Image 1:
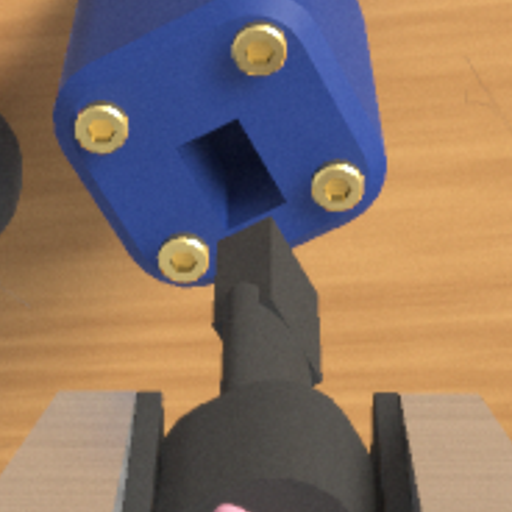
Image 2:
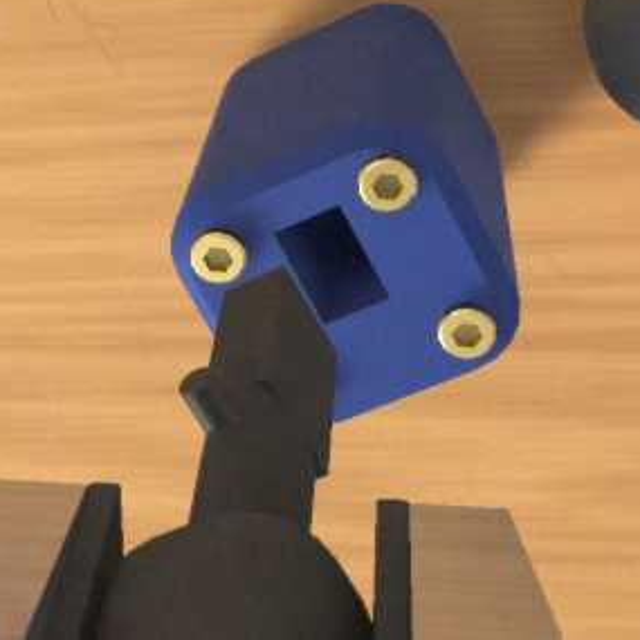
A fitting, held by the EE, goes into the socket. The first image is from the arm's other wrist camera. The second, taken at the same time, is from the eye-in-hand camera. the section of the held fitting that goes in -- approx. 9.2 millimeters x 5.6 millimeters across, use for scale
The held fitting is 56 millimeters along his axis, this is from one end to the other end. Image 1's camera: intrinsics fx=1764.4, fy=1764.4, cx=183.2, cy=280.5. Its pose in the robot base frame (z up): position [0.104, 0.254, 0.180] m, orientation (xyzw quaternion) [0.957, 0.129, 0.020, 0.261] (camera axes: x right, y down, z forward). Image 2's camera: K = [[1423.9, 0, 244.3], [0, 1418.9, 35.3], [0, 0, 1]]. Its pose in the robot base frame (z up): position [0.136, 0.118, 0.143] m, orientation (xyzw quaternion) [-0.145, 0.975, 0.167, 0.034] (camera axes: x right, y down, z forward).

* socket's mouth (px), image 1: [231, 175]
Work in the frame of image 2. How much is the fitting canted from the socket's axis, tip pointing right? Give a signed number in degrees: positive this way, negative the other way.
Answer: -1
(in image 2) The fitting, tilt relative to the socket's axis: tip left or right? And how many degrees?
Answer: 1° left
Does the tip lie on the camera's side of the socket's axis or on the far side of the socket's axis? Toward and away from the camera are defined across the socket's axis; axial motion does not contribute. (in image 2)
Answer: camera's side
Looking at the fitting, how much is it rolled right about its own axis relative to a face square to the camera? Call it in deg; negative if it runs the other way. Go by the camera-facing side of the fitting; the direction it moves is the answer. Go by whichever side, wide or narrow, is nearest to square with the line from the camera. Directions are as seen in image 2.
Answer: -35
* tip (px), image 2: [281, 318]
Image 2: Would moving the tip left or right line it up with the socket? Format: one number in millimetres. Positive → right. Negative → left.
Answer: +4
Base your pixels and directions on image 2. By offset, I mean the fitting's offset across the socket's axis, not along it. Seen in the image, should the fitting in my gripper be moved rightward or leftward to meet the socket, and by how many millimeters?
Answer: Rightward, 4 mm
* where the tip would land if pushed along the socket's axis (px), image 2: [295, 242]
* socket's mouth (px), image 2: [331, 265]
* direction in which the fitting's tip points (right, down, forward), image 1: [0.04, -0.47, 0.88]
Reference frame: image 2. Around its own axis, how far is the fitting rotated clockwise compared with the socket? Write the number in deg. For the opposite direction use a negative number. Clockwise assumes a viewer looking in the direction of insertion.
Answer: -1
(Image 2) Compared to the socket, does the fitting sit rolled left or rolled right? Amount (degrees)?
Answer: 1° left
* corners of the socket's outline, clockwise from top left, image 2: [272, 233], [339, 204], [390, 298], [324, 325]
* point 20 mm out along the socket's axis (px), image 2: [317, 384]
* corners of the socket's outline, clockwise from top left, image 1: [175, 148], [237, 117], [287, 202], [226, 231]
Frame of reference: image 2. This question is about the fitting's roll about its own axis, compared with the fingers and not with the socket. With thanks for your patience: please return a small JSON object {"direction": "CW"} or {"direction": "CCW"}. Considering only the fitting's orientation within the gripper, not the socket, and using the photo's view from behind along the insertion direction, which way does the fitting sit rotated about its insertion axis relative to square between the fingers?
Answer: {"direction": "CCW"}
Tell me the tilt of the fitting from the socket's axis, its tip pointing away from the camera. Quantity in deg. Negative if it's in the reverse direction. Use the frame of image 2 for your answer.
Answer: -2
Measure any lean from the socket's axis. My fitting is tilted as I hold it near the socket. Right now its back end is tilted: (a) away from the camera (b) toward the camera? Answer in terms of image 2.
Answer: a
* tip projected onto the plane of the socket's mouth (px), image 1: [266, 195]
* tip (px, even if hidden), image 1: [267, 265]
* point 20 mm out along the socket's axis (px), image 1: [230, 277]
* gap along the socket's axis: 14 mm
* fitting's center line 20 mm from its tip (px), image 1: [267, 377]
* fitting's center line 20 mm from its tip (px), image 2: [259, 474]
